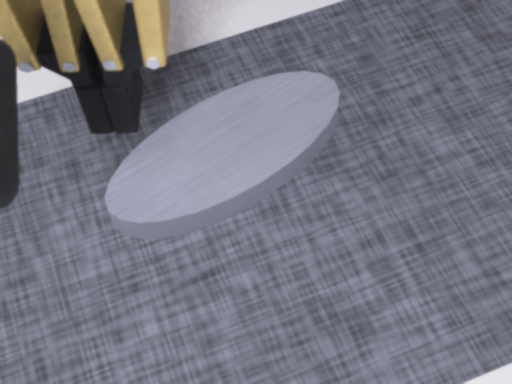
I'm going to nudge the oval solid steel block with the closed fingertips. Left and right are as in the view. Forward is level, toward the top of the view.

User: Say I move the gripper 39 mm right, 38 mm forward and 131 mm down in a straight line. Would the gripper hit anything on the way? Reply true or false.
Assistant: true
